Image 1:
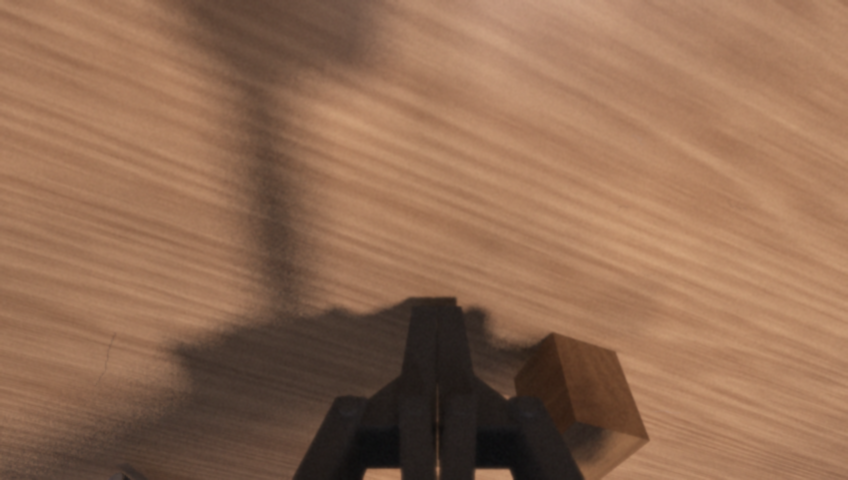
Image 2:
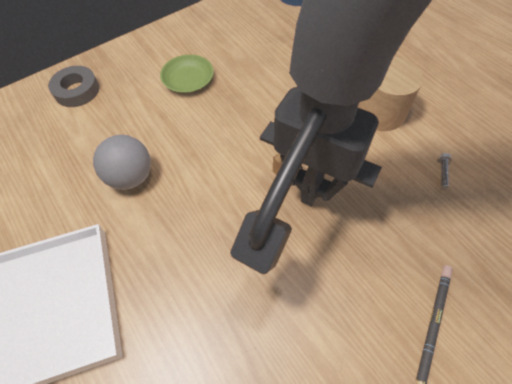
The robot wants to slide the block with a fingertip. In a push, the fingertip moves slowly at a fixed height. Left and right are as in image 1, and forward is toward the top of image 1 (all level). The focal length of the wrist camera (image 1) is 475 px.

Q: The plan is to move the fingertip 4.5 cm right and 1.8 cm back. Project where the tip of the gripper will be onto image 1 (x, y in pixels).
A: (576, 369)

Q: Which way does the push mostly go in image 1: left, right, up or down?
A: right

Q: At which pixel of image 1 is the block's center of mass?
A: (573, 405)

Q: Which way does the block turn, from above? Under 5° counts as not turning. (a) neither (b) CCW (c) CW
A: c

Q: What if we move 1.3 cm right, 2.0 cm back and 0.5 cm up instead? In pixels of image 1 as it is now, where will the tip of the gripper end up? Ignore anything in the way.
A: (476, 386)
